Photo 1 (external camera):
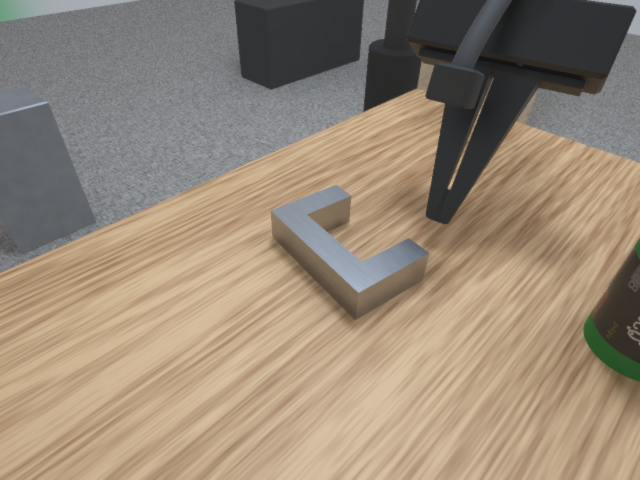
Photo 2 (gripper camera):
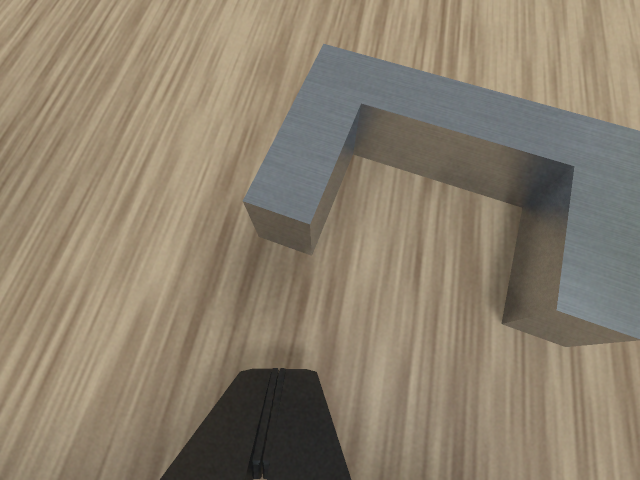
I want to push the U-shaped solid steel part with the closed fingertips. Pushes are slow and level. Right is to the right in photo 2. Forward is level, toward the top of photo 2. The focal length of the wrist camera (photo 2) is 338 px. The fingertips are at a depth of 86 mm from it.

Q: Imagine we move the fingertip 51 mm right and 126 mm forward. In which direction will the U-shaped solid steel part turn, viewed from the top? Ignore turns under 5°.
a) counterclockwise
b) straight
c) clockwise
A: c

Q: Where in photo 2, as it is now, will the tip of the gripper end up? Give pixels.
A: (425, 25)

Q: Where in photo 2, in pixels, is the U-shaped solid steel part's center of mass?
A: (444, 170)

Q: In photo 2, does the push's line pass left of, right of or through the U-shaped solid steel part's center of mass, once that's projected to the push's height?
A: Left of it

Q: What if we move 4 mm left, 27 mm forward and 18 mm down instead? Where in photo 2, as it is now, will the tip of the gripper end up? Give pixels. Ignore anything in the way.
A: (276, 287)
